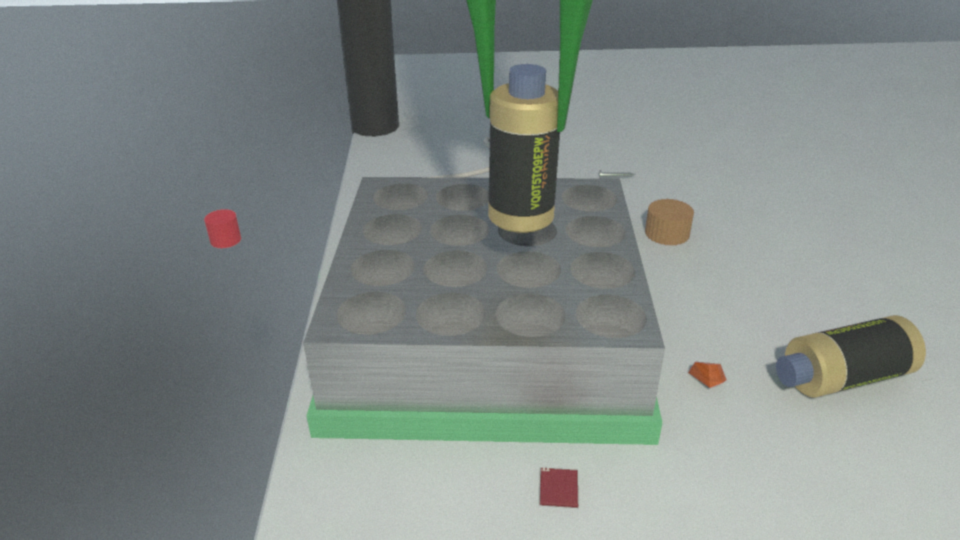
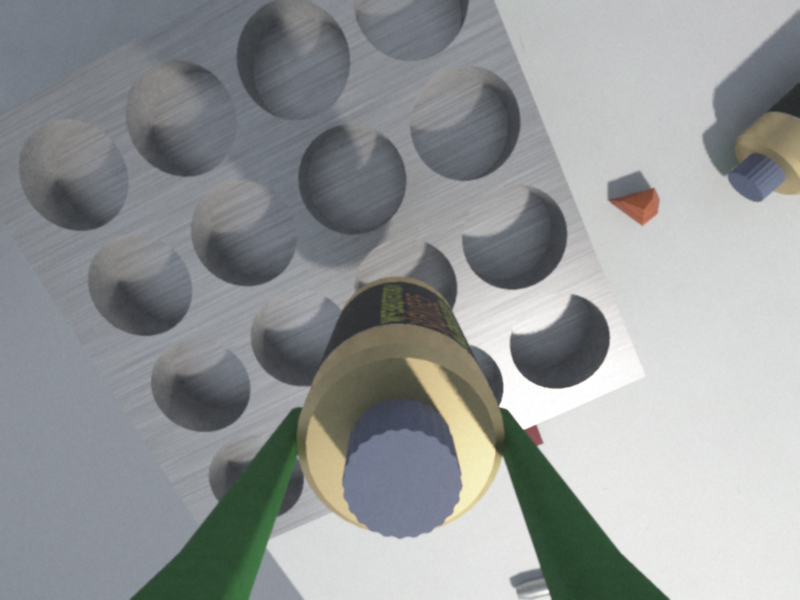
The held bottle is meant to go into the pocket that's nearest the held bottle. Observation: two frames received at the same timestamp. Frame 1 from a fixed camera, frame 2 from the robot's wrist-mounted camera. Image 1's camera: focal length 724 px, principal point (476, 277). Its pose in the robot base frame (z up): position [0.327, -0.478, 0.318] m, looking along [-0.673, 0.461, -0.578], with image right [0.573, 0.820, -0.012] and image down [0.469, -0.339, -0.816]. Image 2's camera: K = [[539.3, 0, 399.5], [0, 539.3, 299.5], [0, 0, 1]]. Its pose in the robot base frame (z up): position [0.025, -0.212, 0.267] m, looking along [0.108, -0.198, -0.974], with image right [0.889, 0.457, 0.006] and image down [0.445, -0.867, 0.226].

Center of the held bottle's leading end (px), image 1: (520, 217)
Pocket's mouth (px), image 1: (528, 268)
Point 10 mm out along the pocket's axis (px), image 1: (529, 255)
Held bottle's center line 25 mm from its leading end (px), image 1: (522, 178)
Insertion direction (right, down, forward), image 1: [0.01, 0.82, 0.58]
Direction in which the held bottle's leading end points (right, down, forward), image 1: [-0.01, 0.82, 0.57]
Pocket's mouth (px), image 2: (405, 289)
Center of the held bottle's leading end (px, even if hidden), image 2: (396, 334)
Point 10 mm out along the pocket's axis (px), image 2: (406, 295)
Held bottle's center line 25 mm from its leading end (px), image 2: (397, 360)
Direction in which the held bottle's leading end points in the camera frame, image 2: [-0.02, -0.21, 0.98]
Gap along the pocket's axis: 0.038 m
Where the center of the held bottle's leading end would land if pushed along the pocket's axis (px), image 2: (396, 305)
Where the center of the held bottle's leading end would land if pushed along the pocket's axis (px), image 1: (519, 272)

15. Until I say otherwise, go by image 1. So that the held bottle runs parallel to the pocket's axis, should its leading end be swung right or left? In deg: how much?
1 degree right

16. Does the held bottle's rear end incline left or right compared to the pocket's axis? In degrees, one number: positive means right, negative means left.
+1

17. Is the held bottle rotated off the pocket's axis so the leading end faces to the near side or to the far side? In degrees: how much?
1 degree to the near side

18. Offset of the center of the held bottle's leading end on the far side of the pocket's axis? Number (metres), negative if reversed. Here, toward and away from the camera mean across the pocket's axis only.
-0.004

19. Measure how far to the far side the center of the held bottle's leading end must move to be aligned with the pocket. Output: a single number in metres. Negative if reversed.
+0.004
